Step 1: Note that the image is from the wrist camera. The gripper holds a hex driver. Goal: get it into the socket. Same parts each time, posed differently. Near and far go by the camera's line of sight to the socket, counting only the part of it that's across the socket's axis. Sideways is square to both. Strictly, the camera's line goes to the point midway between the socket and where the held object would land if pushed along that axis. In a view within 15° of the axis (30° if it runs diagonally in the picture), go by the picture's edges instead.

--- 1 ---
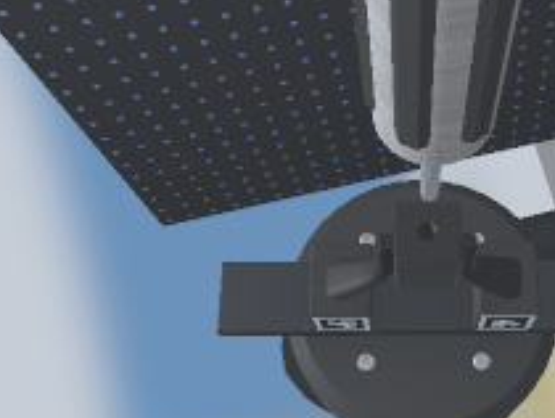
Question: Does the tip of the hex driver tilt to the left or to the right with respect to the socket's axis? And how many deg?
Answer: 0°
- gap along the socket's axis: 22.1 mm

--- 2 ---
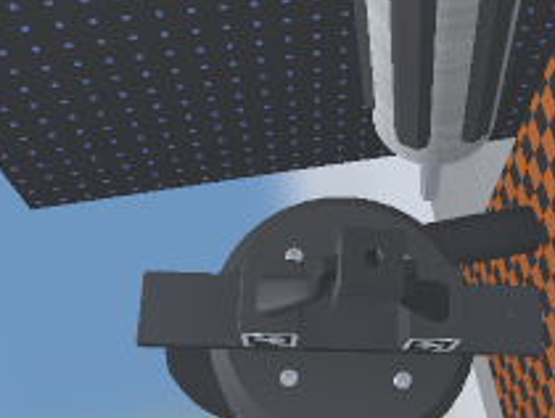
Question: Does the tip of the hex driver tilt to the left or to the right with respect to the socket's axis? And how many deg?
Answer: right, 9°
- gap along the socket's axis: 29.1 mm

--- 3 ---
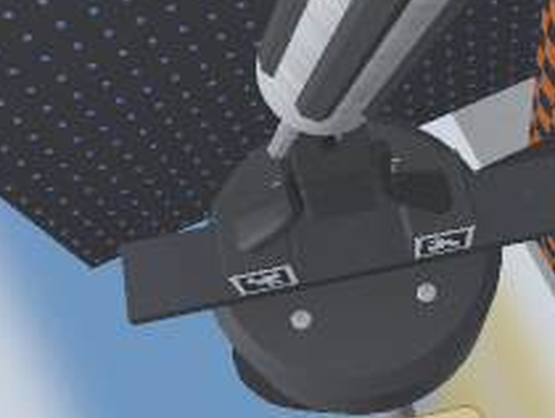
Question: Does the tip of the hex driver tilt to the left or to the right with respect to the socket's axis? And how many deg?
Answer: left, 18°
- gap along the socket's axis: 0.7 mm
